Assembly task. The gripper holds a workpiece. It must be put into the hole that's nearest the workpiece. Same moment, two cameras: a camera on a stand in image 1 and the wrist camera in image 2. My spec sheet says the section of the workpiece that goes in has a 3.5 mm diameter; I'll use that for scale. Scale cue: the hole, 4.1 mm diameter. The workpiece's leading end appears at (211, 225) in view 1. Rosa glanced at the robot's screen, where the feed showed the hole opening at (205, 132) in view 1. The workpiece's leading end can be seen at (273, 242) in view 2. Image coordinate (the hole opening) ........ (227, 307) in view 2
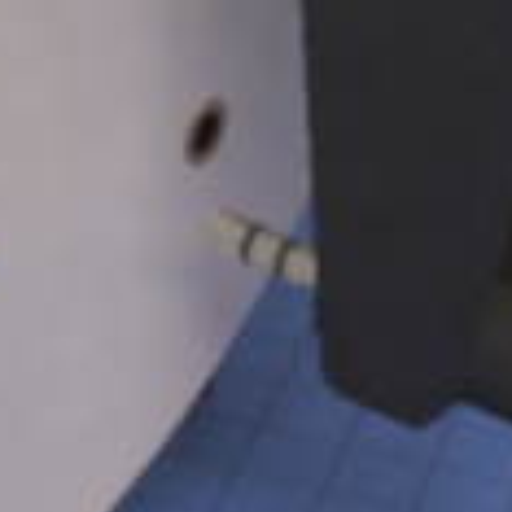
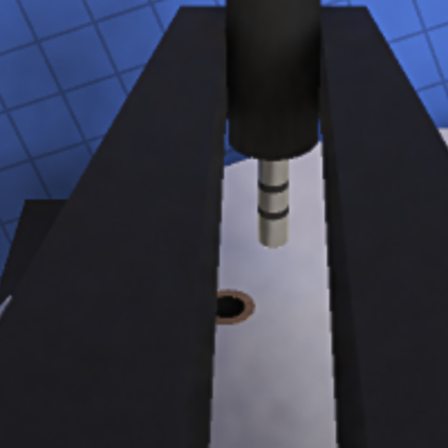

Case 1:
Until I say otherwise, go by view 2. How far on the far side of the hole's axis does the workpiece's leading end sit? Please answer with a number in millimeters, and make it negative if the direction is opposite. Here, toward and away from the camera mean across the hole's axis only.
5.0
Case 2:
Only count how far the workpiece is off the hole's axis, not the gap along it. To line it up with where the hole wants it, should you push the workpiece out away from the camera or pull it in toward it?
Pull in
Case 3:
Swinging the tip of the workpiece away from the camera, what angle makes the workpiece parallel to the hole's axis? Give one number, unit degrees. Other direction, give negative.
0
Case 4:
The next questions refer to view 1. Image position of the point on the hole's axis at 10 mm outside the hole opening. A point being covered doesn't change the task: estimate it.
(300, 172)
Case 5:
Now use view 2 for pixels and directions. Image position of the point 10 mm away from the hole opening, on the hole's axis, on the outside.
(226, 232)
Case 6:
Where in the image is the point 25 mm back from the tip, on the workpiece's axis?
(273, 47)
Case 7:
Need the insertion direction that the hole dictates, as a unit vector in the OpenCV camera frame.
[0.00, 0.94, 0.35]
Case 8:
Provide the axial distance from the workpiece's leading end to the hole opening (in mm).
5.1 mm
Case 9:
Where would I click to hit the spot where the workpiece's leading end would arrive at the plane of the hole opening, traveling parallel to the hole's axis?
(273, 279)
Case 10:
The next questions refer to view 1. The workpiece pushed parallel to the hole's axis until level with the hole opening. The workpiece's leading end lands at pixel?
(163, 204)
